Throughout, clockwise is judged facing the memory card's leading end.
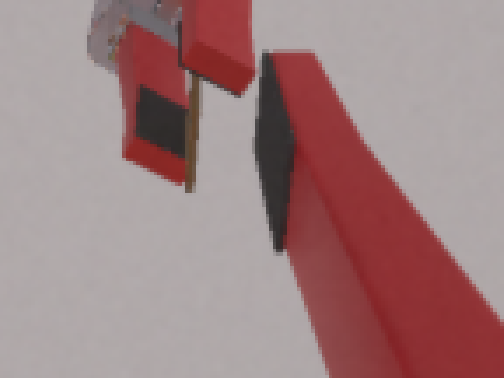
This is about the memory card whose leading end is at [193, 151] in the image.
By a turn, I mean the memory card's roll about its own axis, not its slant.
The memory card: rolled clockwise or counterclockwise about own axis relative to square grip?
counterclockwise
